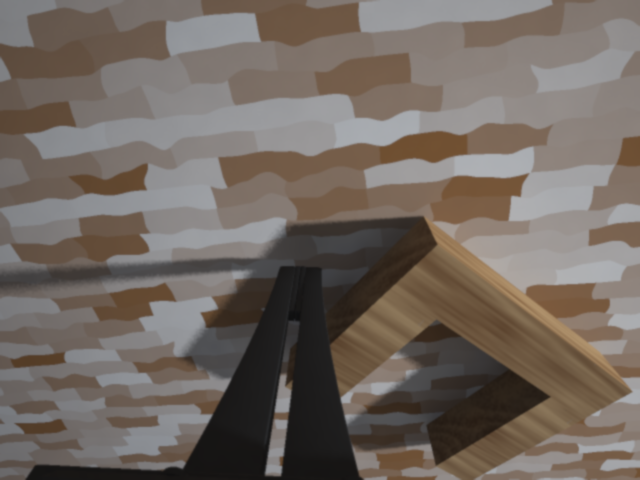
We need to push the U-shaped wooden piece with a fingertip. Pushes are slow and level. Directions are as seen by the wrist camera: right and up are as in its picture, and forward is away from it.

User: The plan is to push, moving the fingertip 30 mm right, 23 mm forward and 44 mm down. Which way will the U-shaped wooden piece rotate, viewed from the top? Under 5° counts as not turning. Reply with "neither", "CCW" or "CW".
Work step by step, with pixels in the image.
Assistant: The push goes from (301, 270) to (364, 356).
In the image, it goes mostly down.
The center of mass is at (464, 357). Projected to the push's height, it's at (462, 352).
The push's line passes left of the center of mass.
Pushing down, left of the center of mass, turns it counterclockwise.
Answer: CCW
